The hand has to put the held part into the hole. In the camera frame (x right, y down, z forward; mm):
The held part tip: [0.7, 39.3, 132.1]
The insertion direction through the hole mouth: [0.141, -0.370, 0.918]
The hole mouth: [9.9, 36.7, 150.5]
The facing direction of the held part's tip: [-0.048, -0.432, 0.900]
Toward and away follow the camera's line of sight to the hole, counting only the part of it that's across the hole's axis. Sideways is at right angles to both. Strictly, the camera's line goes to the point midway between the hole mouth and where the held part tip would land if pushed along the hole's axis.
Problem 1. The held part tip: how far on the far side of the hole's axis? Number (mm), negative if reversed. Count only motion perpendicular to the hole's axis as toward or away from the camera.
-4
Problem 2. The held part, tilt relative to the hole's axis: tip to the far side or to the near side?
near side
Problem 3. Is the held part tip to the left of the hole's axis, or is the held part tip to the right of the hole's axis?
left
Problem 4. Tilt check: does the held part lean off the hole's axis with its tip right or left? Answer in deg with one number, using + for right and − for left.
-11
